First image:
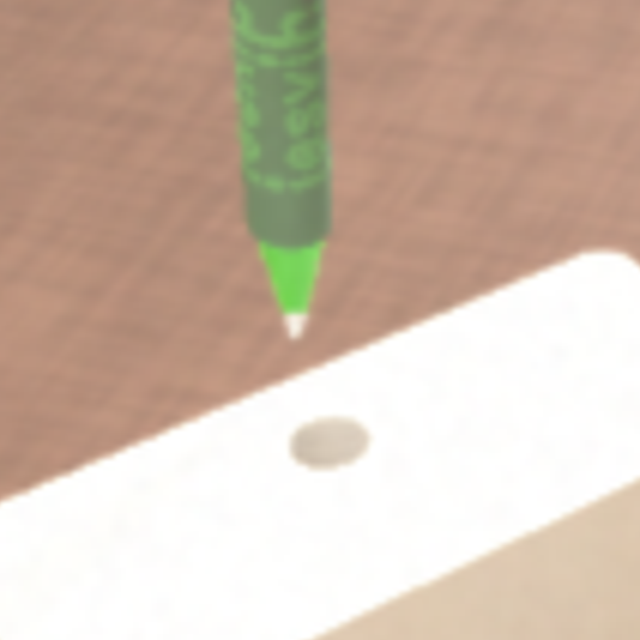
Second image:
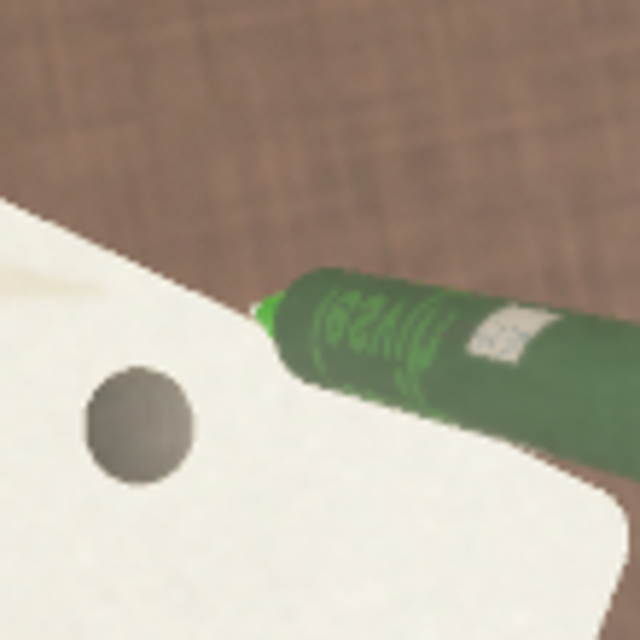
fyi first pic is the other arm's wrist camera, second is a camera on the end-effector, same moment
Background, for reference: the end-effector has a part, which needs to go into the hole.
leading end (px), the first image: x=295, y=334
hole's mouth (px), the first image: x=329, y=442
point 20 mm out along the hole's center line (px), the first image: x=304, y=308
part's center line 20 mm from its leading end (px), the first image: x=288, y=204
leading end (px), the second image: x=255, y=310
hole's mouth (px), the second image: x=139, y=426
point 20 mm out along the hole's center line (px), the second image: x=215, y=421
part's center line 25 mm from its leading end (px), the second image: x=364, y=336
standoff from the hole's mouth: 6.9 mm
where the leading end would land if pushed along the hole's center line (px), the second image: x=227, y=315
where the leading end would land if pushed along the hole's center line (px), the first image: x=304, y=378

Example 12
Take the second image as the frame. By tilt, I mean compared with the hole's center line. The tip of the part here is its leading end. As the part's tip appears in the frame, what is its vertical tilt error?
Tip tilted up

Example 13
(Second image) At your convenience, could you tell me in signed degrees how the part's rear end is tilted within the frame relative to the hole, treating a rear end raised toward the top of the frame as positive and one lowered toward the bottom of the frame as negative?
-8°

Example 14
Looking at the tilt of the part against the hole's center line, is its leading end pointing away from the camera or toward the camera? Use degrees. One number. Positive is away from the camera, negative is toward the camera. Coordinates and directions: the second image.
1

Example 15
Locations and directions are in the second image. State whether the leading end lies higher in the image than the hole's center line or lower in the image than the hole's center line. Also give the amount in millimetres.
9.0 mm higher

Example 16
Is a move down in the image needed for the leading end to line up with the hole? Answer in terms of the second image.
yes

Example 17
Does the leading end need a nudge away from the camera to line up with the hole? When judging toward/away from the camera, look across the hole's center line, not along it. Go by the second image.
no

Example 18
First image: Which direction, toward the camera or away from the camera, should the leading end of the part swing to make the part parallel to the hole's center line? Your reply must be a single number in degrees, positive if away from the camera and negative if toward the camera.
-6

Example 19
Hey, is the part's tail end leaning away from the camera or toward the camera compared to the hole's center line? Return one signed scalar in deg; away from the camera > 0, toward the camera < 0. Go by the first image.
-6

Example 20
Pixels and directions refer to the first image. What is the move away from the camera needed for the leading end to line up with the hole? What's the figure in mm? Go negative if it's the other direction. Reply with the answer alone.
-13.1
